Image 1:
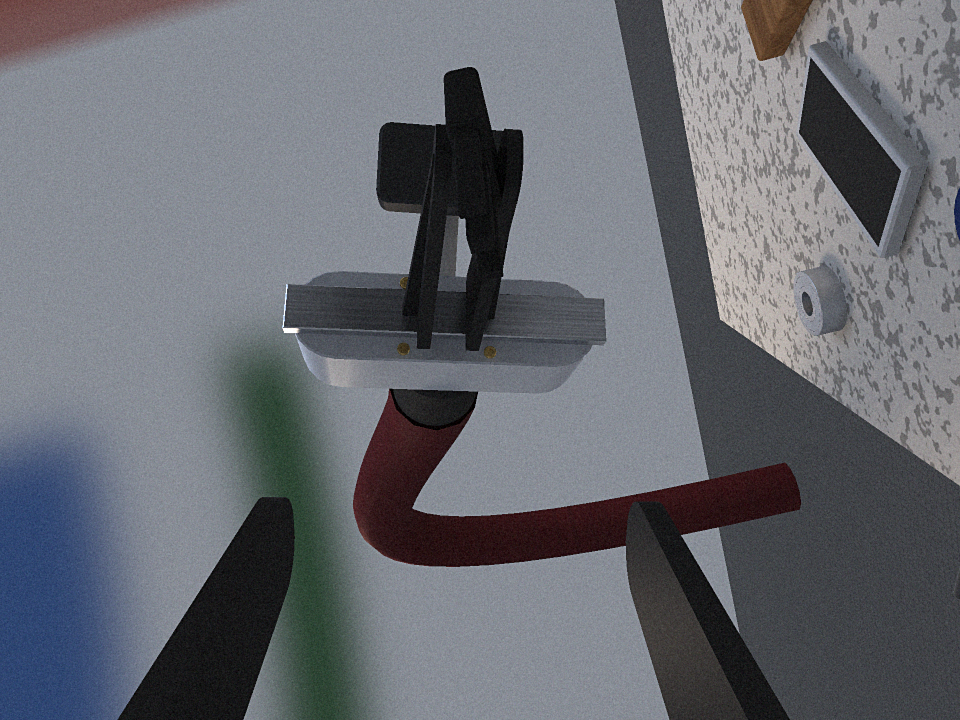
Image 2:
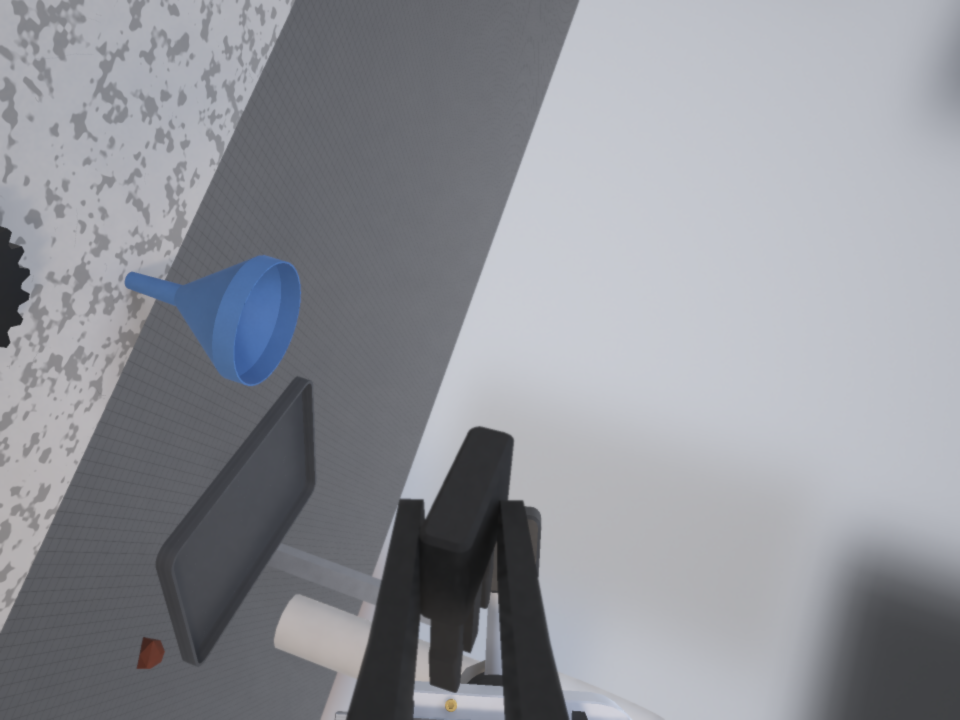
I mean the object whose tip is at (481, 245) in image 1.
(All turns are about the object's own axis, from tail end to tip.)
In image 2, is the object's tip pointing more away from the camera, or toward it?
Away
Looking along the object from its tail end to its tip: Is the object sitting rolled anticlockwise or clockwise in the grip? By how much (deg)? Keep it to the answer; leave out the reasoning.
17.9° clockwise
